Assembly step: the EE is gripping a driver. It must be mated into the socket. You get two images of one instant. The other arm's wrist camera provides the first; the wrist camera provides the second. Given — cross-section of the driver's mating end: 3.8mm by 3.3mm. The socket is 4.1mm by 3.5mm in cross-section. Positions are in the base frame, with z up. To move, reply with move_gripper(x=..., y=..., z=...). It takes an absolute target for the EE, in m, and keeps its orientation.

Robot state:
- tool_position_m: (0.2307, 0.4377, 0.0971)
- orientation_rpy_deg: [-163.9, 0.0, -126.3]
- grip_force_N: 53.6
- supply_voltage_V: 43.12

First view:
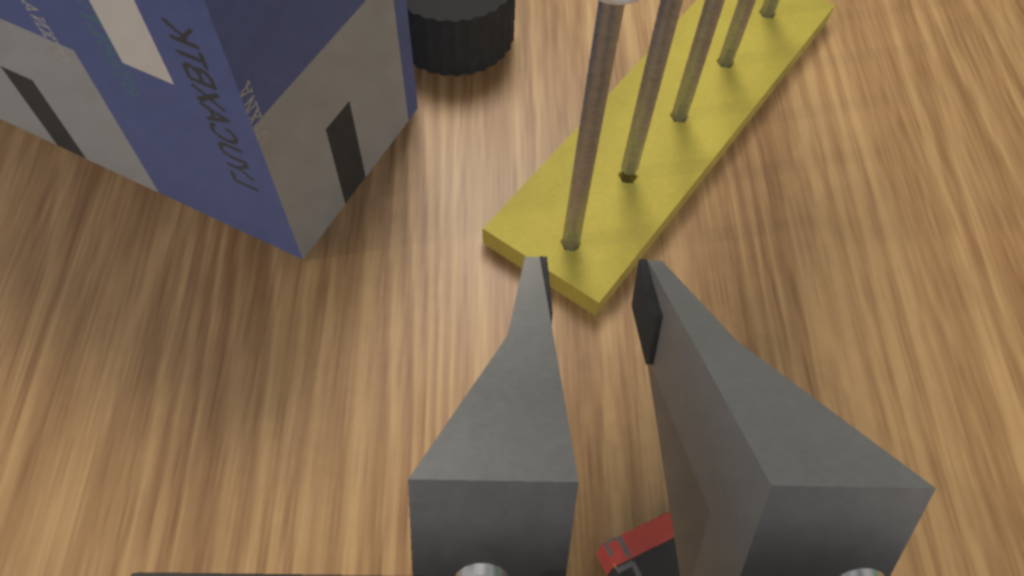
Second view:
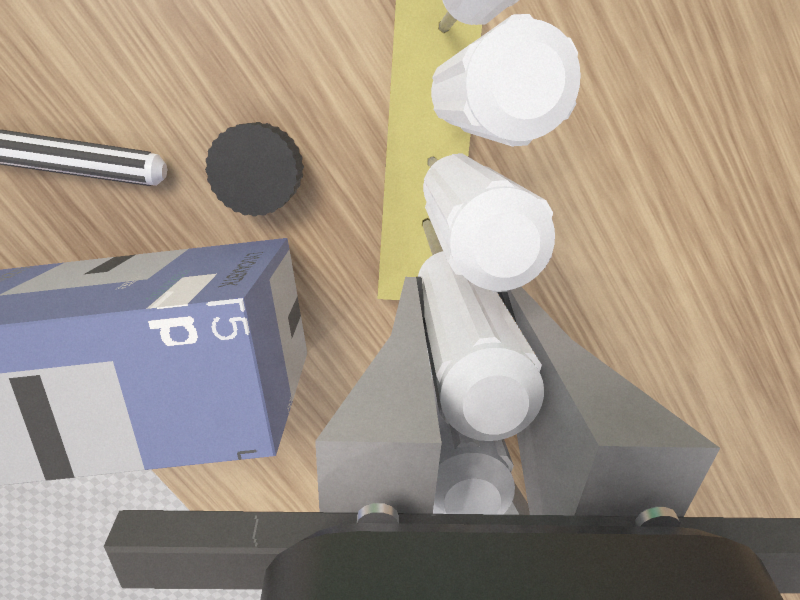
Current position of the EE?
(0.2307, 0.4377, 0.0971)
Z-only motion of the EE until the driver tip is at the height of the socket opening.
move_gripper(x=0.2307, y=0.4377, z=0.0948)
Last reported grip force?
53.6 N
